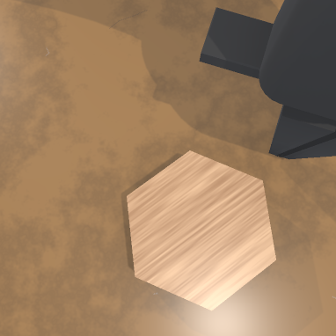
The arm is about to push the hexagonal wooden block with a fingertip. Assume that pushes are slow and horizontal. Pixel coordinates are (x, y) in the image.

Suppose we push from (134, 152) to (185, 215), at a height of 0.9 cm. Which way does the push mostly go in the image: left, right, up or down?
down

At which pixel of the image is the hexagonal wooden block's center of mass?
(197, 229)

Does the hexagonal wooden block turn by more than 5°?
No.
